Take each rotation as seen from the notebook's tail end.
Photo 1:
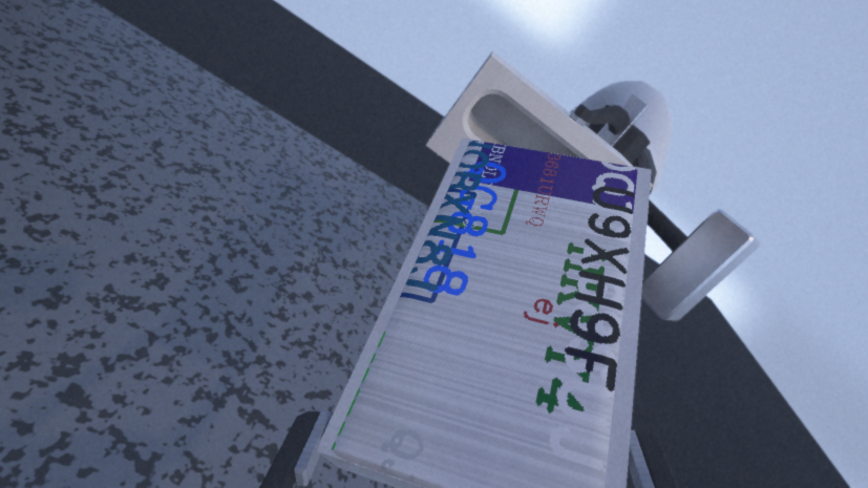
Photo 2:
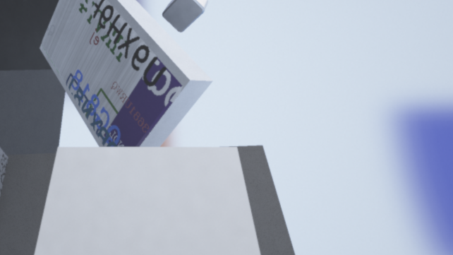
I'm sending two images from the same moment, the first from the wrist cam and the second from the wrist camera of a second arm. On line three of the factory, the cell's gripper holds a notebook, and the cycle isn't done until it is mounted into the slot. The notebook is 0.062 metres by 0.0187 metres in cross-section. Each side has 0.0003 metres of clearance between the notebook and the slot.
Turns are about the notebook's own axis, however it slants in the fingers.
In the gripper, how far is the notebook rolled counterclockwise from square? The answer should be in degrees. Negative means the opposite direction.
4
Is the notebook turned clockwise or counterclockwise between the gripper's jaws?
Counterclockwise
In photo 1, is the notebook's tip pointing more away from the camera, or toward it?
Away
